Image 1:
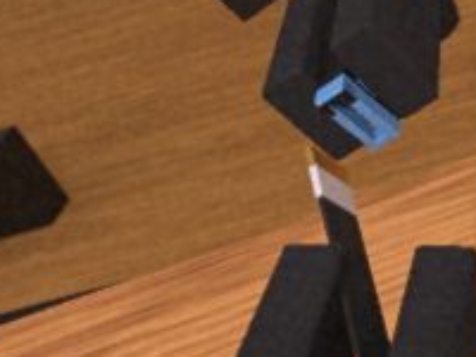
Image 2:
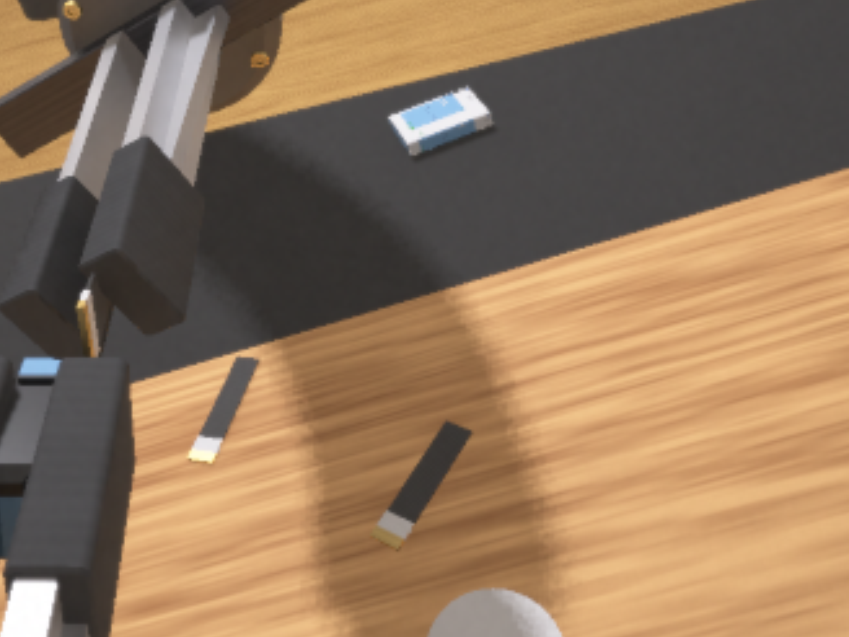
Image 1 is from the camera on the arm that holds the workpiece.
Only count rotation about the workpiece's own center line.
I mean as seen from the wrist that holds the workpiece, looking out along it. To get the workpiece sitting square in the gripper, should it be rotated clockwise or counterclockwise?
clockwise
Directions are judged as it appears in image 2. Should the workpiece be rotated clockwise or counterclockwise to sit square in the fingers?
counterclockwise
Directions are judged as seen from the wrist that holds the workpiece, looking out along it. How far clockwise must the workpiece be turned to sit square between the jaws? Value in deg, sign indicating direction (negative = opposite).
+22.3
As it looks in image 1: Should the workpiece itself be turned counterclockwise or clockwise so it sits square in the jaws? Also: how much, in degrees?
clockwise, 22.3 degrees
